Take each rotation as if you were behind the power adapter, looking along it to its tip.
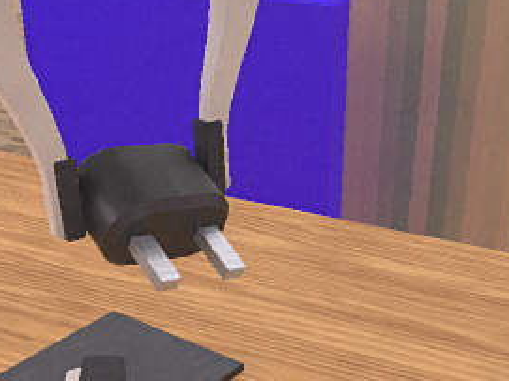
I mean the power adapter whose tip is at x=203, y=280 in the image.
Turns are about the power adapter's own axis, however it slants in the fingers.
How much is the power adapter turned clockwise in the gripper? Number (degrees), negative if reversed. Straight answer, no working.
-10
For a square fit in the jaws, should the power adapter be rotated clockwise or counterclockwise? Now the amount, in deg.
clockwise, 10°
